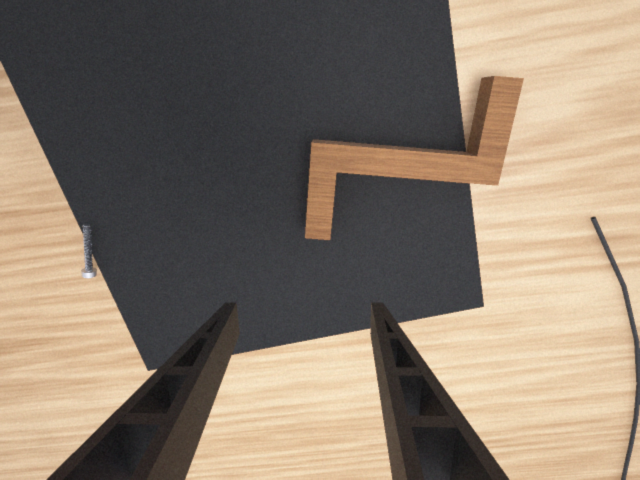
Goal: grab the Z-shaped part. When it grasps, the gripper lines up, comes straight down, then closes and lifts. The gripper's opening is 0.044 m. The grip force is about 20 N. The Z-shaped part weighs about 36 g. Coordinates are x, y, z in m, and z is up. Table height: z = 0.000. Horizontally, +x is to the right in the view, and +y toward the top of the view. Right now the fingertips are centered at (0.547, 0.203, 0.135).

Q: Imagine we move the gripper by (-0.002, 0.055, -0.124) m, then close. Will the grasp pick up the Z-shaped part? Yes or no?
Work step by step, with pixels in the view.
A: Open fingertips: (276, 123) and (351, 121)
Their height above the table: 0.012 m
Way in: clear.
Between the pads: nothing. They close 0.005 m to the side of it.
Answer: No

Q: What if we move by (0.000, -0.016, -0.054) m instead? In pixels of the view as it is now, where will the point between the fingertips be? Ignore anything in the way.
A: (312, 287)

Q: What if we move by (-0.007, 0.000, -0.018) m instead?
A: (289, 292)
